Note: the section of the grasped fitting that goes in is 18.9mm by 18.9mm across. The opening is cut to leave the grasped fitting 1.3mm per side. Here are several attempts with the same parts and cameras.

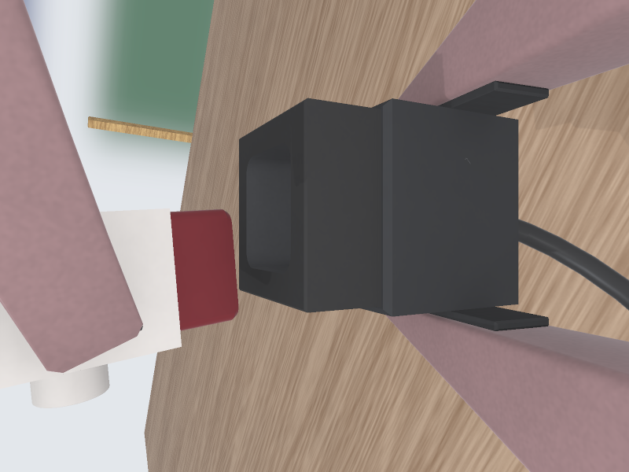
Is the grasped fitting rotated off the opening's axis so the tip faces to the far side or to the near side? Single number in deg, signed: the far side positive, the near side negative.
9.2
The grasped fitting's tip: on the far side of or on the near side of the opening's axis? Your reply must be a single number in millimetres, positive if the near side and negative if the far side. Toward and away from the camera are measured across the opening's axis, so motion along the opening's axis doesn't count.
-6
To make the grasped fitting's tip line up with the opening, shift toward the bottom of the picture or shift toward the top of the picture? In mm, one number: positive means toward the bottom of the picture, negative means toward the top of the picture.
-9
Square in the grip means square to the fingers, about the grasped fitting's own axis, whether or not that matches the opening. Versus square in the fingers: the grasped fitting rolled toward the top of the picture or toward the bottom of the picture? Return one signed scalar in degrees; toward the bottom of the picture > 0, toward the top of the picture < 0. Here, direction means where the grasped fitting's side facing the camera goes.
0.4

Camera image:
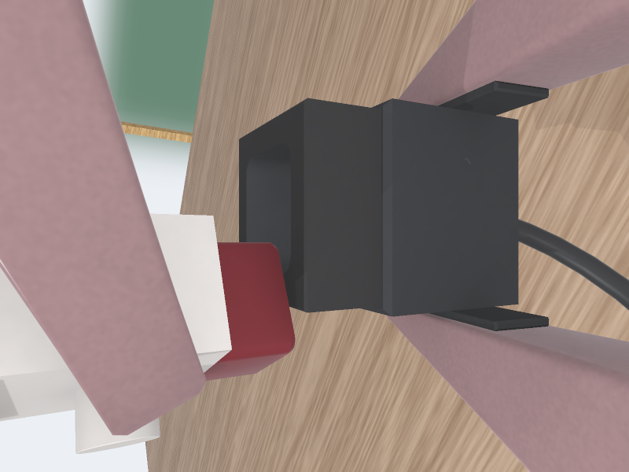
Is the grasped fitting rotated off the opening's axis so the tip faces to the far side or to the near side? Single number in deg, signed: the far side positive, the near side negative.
2.0
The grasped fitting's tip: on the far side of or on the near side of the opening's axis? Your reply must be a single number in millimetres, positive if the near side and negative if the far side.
0
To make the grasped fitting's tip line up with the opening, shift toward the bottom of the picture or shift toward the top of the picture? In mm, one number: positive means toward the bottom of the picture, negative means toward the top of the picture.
-18
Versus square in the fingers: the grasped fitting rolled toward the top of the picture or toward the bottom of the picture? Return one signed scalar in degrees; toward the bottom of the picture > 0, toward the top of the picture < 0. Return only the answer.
-26.2

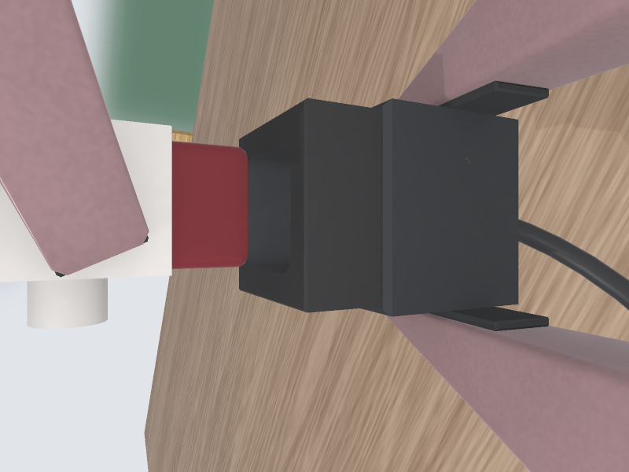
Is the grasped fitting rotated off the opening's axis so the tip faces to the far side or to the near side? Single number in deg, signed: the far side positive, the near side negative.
0.0
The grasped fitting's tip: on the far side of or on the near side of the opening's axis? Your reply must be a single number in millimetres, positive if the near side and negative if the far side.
0
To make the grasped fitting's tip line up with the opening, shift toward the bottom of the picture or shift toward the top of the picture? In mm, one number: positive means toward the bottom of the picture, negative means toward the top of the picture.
0
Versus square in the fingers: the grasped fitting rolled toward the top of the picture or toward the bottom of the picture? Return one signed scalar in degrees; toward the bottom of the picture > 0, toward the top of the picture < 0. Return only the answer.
0.0

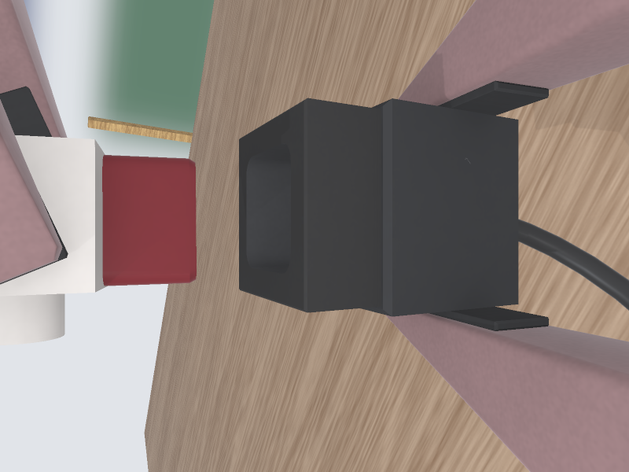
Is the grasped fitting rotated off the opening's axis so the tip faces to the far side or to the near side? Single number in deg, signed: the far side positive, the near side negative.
-9.9
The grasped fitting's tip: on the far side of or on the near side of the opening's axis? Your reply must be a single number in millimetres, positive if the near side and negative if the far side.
0
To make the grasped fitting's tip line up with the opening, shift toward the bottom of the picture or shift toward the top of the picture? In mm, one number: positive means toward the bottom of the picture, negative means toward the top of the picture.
-2
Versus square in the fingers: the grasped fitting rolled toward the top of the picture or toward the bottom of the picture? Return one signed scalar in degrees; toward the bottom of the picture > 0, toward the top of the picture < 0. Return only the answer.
0.0

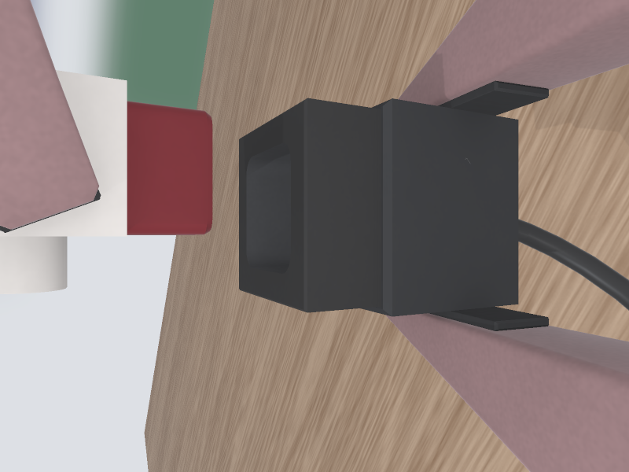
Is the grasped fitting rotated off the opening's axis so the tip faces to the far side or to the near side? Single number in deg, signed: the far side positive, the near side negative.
0.5
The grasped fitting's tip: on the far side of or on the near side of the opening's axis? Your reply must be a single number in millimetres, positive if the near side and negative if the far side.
-1
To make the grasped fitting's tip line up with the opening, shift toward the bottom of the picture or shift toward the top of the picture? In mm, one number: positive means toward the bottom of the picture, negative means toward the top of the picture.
5
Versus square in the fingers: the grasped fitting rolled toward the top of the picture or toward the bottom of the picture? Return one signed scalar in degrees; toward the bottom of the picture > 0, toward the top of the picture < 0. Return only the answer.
0.0

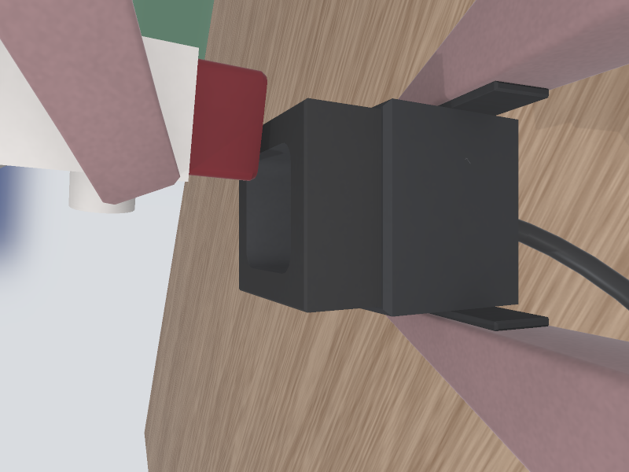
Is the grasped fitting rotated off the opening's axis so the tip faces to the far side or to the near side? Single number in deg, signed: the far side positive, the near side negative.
-3.9
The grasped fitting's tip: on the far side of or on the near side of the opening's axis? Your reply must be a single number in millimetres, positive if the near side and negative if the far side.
-9
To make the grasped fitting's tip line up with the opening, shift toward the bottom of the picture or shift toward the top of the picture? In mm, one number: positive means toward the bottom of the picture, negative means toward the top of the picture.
15
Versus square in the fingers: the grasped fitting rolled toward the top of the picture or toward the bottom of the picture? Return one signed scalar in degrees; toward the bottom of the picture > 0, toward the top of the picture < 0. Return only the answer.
-13.1

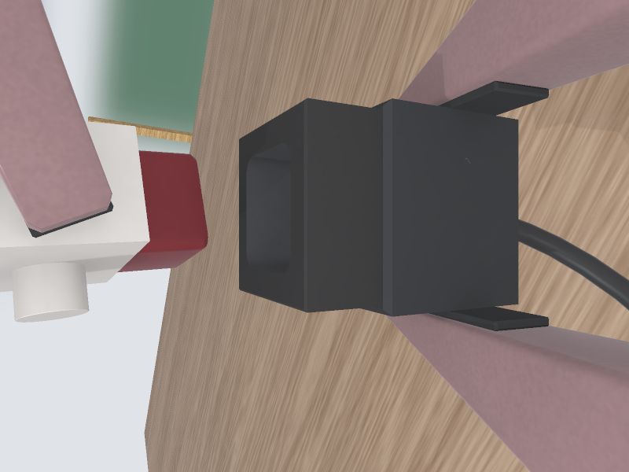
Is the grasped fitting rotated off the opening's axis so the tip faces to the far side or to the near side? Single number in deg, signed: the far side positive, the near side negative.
9.1
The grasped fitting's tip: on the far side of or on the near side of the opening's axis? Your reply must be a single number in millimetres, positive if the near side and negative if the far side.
-17
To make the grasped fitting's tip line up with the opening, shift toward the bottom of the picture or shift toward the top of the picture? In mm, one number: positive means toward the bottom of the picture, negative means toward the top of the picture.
-1
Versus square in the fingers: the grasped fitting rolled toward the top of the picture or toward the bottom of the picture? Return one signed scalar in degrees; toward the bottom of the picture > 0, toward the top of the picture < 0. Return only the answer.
0.3
